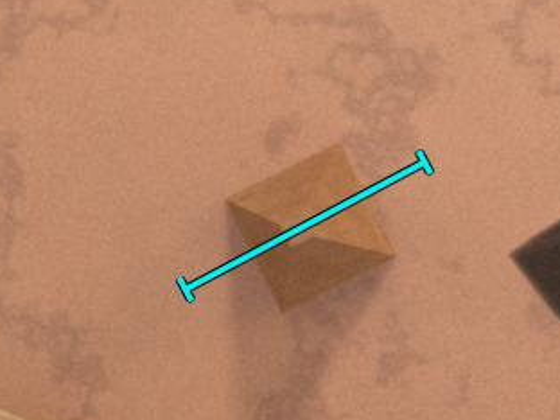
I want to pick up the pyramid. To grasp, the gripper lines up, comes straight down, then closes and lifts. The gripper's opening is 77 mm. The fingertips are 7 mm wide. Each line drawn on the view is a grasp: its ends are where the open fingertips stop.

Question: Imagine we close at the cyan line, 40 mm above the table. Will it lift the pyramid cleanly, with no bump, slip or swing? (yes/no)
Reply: yes
